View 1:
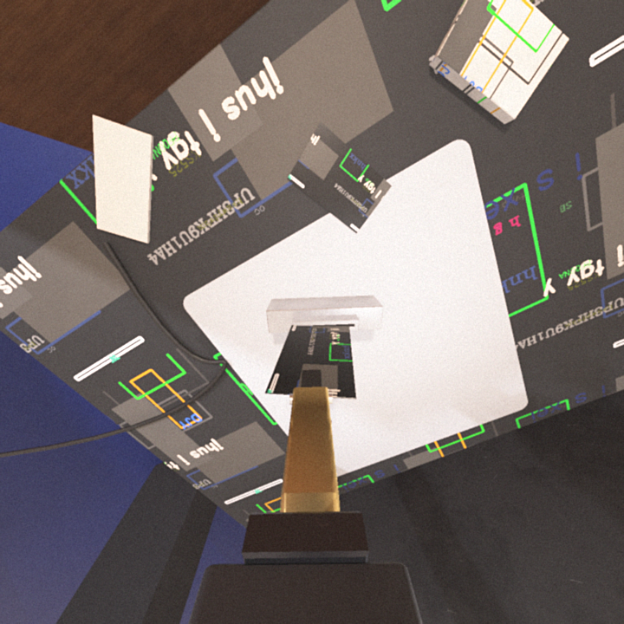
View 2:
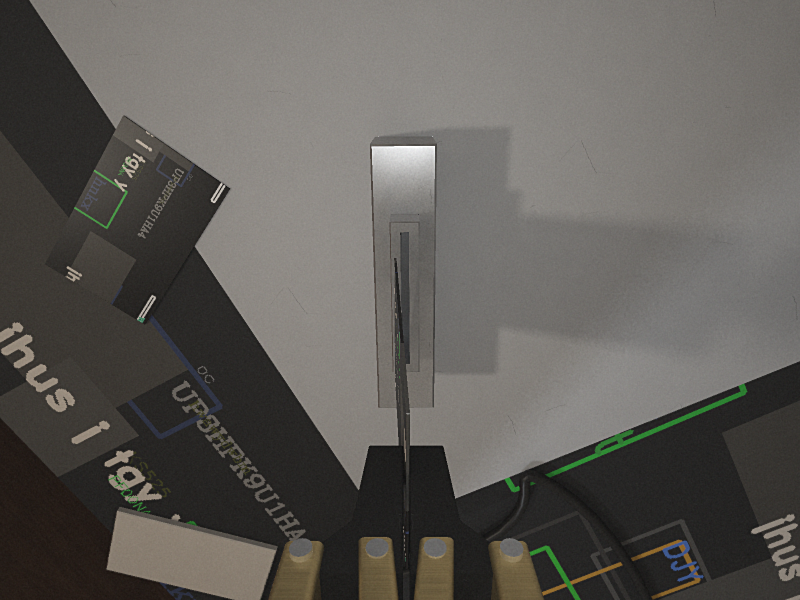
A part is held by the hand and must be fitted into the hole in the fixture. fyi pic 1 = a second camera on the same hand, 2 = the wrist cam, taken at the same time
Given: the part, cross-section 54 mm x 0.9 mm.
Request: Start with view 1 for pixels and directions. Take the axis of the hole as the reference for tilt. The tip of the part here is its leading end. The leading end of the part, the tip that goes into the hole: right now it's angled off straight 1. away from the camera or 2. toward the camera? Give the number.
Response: 2
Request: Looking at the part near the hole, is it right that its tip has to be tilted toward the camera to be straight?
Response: No
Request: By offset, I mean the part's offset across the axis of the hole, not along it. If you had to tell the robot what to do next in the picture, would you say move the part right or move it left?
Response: I'd say move it right.
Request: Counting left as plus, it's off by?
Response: 5.1 mm
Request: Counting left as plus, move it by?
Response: -5.1 mm
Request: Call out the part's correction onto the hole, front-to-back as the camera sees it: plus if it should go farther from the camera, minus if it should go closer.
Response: +4.4 mm
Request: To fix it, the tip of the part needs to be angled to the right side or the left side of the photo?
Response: It needs to be angled to the left side.
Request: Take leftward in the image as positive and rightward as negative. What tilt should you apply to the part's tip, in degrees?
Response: 7°
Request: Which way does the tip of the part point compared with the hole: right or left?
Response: Right
